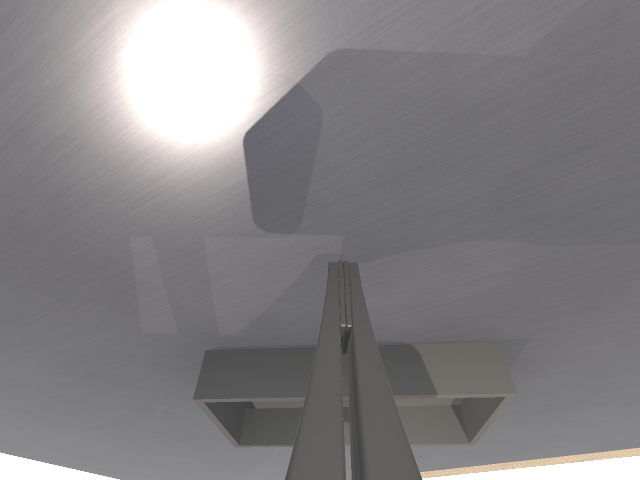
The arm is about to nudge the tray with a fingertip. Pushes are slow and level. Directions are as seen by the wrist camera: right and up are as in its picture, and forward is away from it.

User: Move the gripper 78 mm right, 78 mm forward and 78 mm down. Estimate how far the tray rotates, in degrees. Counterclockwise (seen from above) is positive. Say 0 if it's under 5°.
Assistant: -32

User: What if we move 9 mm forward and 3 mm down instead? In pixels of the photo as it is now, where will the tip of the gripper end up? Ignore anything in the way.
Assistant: (339, 281)
